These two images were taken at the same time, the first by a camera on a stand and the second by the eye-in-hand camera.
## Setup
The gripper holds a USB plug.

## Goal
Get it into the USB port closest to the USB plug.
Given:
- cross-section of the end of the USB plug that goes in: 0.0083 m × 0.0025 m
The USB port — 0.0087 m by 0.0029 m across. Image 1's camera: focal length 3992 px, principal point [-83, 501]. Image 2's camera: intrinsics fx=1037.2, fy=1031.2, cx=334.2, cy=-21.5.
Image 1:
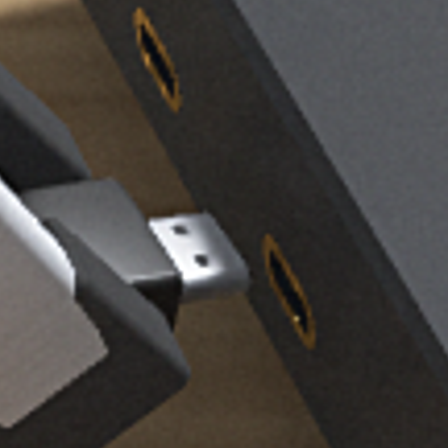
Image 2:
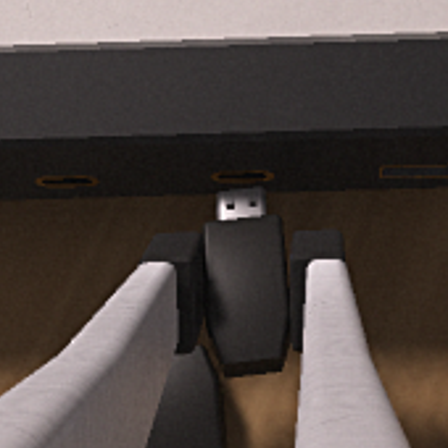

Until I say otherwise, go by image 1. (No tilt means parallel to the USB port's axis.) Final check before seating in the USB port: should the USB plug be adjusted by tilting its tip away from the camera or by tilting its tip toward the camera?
It should be adjusted by tilting its tip 12.7° toward the camera.

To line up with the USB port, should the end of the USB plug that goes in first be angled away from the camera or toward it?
toward

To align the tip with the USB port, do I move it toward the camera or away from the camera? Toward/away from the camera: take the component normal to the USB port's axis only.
Away

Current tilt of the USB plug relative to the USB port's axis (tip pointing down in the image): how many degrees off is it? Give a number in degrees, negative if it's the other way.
4.6

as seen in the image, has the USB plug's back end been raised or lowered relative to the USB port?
it's been raised.
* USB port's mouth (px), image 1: [289, 291]
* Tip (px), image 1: [228, 252]
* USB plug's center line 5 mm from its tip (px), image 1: [167, 262]
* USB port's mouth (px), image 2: [242, 176]
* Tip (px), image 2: [240, 192]
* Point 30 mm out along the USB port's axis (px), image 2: [237, 356]
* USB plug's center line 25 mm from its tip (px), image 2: [250, 335]
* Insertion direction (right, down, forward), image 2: [-0.02, -0.86, 0.52]
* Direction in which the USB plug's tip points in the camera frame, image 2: [-0.12, -0.72, 0.68]
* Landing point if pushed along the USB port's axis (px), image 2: [241, 164]
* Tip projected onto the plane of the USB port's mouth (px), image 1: [290, 237]
